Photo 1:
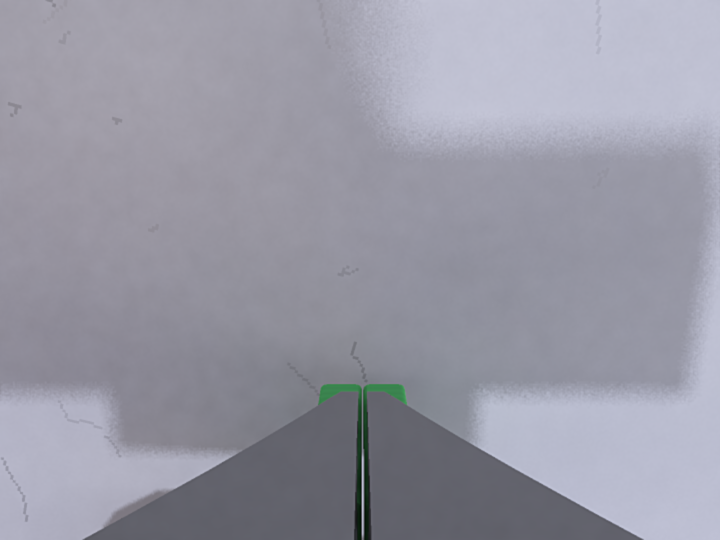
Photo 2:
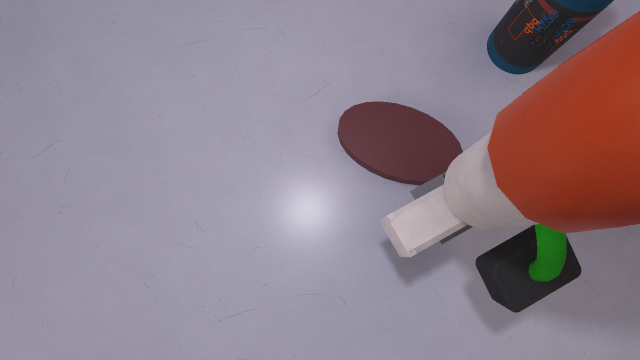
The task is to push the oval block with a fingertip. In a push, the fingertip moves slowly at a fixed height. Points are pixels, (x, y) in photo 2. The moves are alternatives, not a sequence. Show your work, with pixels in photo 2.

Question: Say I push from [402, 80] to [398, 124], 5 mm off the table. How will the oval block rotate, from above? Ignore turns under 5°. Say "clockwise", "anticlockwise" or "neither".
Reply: Center of mass: [398, 143]
Looking along the push, its line passes 1 mm right of the center of mass.
That leaves almost no lever to turn it.
Answer: neither

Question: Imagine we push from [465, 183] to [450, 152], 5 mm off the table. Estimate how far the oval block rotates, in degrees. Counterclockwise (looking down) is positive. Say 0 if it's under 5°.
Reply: Center of mass: [398, 143]
Looking along the push, its line passes 47 mm right of the center of mass.
Pushing on the right turns it counterclockwise.
Answer: 17

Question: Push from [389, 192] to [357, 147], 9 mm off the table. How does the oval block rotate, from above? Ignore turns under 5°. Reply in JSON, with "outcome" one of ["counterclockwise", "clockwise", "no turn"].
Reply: Center of mass: [398, 143]
Looking along the push, its line passes 37 mm left of the center of mass.
Pushing on the left turns it clockwise.
Answer: {"outcome": "clockwise"}

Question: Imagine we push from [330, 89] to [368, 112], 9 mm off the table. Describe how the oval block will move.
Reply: Center of mass: [398, 143]
Looking along the push, its line passes 12 mm left of the center of mass.
The fingertip meets that side 40° from head-on, so it slides along it, and the force ends up near the center of mass.
Answer: It slides along with almost no turn.
